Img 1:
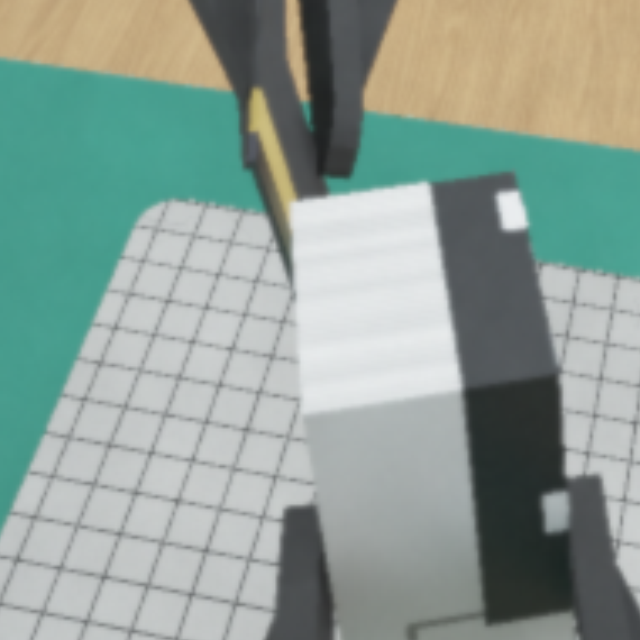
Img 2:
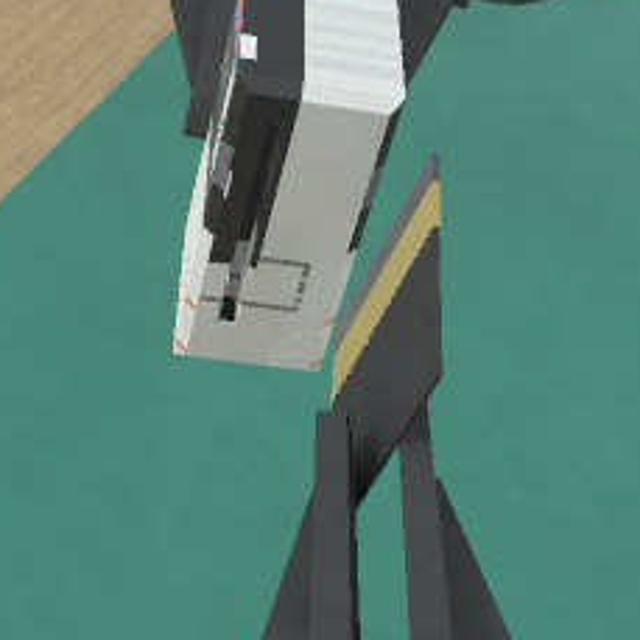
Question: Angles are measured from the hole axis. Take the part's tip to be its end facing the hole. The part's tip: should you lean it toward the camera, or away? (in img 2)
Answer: away
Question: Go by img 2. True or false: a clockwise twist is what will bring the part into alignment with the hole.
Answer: False
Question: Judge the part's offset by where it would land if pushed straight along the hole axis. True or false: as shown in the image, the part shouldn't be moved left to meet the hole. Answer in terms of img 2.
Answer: False
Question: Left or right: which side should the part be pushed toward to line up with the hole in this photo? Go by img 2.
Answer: left
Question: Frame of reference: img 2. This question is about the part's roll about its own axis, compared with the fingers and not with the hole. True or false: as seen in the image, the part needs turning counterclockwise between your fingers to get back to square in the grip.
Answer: True
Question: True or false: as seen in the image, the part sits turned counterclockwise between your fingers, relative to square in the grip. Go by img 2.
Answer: False
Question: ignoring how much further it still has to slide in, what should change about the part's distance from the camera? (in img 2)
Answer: make it farther
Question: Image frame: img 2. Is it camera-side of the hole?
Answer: Yes.
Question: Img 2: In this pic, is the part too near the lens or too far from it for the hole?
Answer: Too near
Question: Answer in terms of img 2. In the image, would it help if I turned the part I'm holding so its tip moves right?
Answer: No
